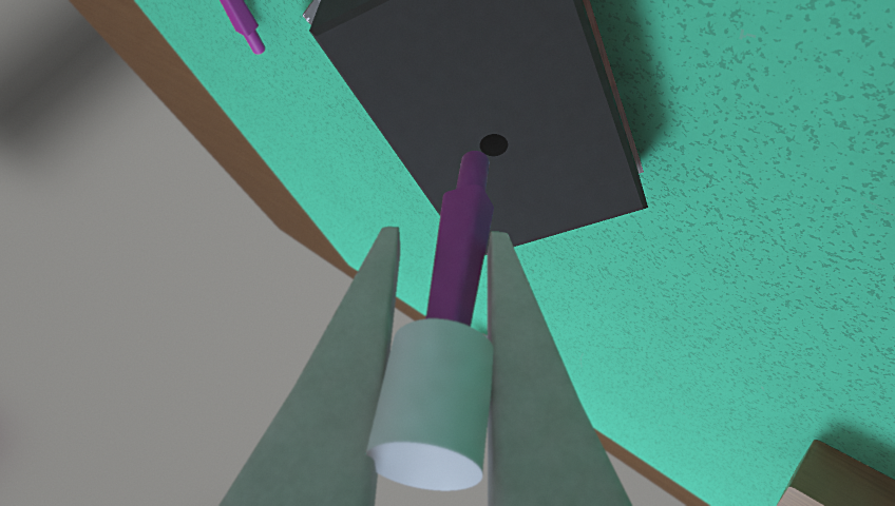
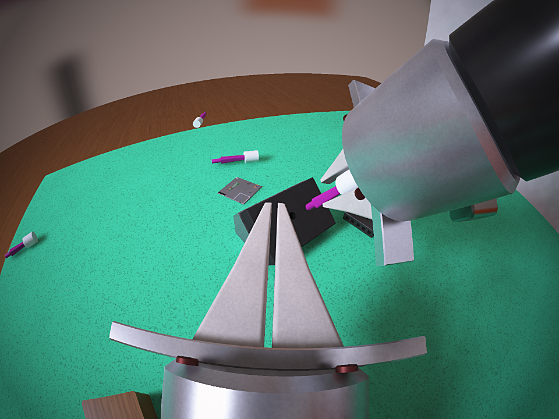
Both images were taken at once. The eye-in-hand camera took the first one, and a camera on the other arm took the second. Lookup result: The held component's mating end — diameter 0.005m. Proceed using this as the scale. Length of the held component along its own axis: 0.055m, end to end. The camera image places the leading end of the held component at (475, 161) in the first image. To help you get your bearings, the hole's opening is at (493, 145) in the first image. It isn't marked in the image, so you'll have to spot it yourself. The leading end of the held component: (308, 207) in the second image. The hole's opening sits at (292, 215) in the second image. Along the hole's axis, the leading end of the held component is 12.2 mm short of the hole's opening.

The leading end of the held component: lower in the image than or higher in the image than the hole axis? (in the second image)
Higher

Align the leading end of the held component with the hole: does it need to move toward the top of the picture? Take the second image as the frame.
No

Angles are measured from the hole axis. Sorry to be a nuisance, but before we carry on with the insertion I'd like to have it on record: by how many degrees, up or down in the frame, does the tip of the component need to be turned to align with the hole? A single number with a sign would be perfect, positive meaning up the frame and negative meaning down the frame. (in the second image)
+5.8°

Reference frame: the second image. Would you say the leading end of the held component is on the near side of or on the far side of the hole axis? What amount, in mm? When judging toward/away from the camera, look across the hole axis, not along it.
Far side, 7 mm

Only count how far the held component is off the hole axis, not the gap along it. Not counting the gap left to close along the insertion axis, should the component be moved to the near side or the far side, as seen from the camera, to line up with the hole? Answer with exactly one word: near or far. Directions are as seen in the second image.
near

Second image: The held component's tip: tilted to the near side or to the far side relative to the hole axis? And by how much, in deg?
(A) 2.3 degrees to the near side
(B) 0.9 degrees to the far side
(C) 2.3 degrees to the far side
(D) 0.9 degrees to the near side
A

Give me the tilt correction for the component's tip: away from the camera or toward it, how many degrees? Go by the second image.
Away from the camera, 2.3°
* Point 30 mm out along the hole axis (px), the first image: (497, 260)
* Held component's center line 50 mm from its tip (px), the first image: (430, 427)
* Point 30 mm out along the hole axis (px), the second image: (316, 206)
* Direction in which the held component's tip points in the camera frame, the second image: [-0.43, 0.30, 0.85]
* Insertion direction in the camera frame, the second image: [-0.44, 0.19, 0.88]
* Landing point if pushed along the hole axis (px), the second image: (299, 210)
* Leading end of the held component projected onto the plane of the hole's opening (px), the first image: (475, 119)

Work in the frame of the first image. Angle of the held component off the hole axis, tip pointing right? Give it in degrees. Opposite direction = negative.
6.1

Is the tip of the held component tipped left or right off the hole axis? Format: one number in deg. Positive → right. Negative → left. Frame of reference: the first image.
6.1
